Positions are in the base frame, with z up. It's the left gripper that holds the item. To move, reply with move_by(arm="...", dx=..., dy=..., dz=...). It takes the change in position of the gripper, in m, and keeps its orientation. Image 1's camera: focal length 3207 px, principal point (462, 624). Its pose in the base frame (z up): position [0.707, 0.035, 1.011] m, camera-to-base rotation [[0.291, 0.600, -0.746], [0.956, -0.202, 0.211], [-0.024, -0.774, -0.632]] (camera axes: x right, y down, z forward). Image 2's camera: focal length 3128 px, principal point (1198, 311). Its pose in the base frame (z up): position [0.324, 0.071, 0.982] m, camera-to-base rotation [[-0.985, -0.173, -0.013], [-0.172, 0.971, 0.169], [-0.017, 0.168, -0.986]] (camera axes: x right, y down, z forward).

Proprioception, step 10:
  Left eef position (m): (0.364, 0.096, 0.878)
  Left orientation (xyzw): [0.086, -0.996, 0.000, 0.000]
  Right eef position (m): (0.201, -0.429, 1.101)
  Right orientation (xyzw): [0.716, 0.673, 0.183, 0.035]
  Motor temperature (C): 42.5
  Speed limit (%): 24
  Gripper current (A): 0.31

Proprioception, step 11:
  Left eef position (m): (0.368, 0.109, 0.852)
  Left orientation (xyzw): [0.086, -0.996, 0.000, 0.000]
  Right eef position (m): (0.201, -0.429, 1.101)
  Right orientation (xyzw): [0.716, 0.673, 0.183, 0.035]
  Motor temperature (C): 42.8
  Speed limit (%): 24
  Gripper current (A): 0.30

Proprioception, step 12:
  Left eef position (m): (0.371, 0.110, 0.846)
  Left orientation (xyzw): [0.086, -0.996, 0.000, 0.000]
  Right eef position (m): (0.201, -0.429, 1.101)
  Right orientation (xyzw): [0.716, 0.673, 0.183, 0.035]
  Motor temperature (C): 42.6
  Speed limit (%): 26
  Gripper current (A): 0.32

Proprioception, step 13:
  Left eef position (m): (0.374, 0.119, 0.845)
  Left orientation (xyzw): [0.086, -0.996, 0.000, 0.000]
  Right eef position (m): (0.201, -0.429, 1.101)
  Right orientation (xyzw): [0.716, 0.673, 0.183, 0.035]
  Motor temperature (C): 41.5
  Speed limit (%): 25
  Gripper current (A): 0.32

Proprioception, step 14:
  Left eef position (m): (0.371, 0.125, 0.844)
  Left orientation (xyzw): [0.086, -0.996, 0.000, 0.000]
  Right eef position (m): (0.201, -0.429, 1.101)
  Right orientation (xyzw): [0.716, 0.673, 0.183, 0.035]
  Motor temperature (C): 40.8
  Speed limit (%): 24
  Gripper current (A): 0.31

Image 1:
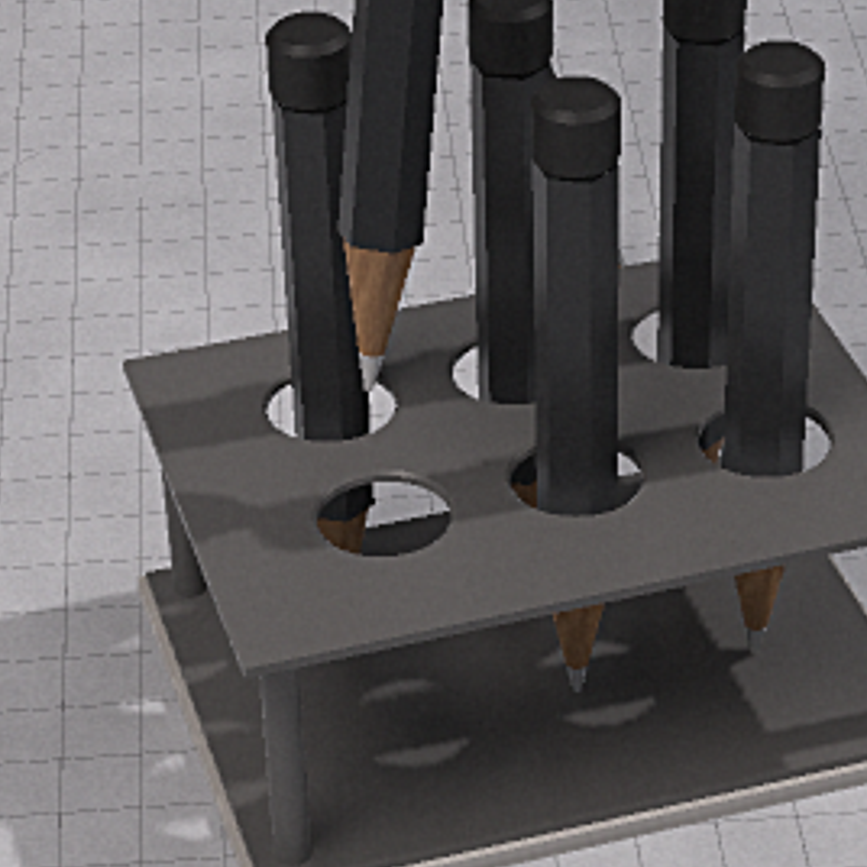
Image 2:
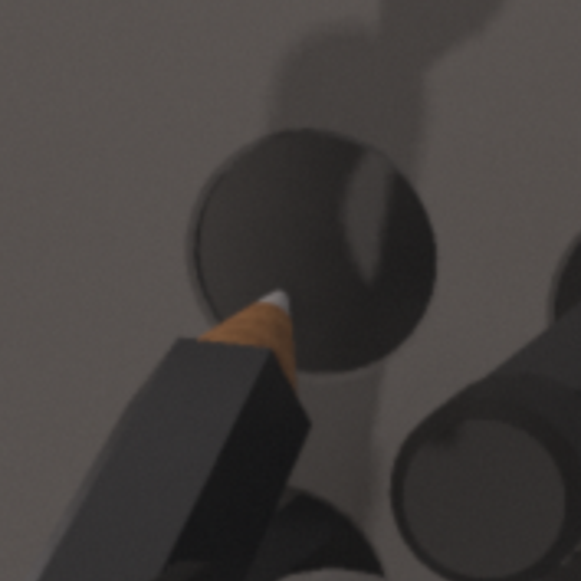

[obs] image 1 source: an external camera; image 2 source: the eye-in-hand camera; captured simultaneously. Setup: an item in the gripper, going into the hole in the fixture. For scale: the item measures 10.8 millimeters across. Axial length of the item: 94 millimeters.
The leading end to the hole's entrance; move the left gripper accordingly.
move_by(arm="left", dx=0.003, dy=0.000, dz=-0.018)

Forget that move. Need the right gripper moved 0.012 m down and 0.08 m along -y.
move_by(arm="right", dx=0.000, dy=-0.080, dz=-0.012)

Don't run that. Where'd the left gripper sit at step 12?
(0.371, 0.110, 0.846)

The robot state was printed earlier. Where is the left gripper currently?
(0.371, 0.125, 0.844)
